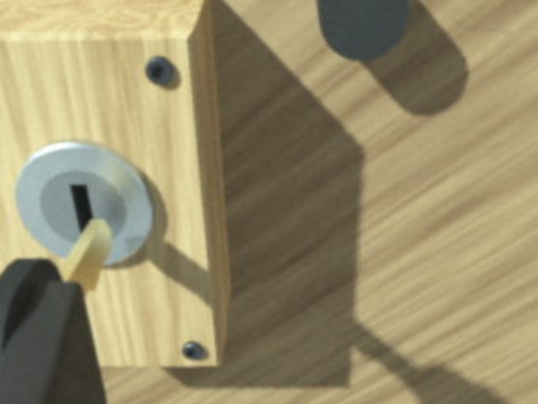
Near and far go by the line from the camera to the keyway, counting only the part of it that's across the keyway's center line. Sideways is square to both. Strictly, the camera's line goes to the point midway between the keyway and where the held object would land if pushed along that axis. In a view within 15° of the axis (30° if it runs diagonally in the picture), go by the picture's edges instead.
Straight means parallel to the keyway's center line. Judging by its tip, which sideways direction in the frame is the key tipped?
Right
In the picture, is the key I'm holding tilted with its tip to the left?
No
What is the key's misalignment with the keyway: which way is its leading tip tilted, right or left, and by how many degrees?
Right, 4 degrees
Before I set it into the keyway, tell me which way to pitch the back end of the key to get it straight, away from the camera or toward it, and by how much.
Away from the camera by 7°
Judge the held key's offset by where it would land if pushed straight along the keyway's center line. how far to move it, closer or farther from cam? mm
closer, 1.2 mm
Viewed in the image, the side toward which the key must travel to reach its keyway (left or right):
Left
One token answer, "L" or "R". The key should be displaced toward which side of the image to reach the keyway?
L
